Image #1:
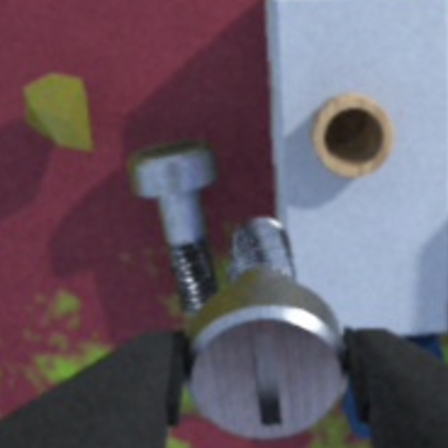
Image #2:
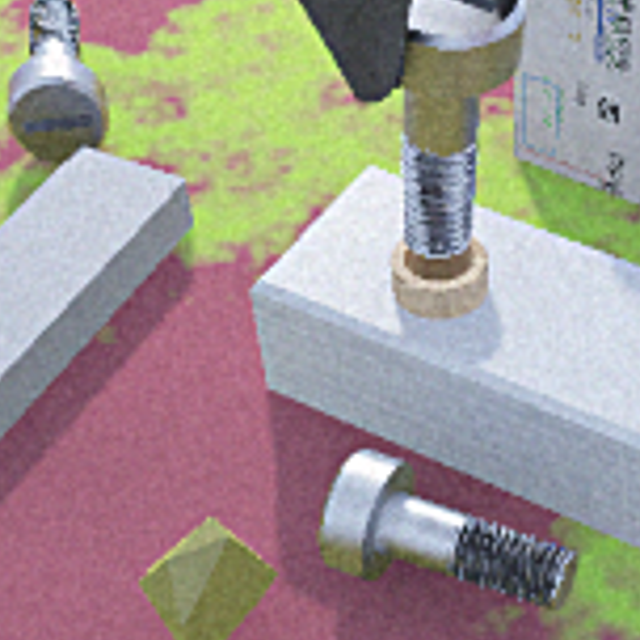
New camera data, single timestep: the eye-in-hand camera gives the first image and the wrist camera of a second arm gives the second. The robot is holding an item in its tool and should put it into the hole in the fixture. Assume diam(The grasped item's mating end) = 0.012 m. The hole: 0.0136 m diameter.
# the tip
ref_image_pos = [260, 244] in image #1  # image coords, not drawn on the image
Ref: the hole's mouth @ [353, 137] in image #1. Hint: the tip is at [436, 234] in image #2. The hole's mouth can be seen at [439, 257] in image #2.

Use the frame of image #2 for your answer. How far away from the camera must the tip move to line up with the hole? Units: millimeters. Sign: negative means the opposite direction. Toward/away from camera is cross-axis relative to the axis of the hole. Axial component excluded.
+26.7
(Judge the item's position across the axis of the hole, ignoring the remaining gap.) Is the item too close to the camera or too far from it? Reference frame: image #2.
Too close
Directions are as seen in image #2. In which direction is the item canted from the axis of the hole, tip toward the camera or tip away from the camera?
away
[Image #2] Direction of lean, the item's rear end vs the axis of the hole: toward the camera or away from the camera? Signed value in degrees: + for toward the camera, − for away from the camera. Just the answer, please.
+3
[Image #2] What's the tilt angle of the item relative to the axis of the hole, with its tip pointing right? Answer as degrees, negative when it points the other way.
-4
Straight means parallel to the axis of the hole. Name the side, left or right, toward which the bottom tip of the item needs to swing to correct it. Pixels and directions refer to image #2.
right
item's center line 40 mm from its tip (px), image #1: [265, 363]
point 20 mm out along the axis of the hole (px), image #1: [369, 157]
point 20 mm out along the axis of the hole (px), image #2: [434, 168]
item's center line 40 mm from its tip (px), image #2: [445, 18]
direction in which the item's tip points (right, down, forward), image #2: [-0.08, 0.54, 0.84]
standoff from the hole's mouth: 27.0 mm
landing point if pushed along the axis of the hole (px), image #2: [442, 357]
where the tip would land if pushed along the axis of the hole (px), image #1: [256, 204]
